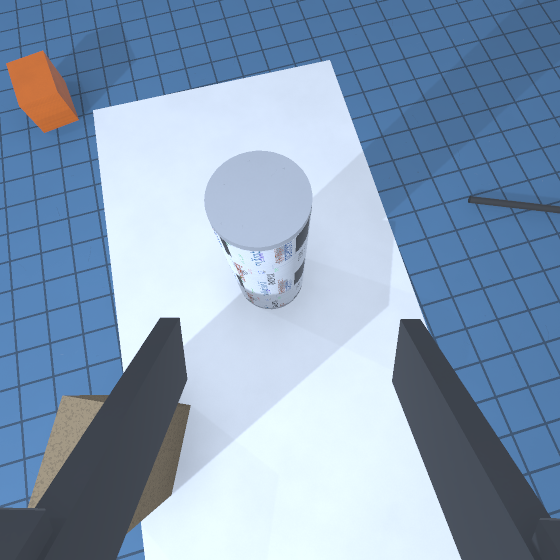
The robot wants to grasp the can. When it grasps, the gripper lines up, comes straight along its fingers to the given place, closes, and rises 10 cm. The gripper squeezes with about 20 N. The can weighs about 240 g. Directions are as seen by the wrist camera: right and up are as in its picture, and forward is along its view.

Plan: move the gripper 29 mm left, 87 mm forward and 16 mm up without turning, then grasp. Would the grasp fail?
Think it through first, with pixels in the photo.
Open fingertips: (171, 288) and (292, 289)
Their height above the table: 100 mm
Way in: clear.
Between the pads: nothing. They close 3 mm to the side of it.
Answer: Yes

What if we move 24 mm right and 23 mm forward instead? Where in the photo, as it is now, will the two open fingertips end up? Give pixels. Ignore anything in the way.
(263, 336) and (439, 337)

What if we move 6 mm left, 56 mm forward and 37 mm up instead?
(201, 245) and (344, 246)

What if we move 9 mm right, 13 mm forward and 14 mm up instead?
(220, 301) and (409, 302)
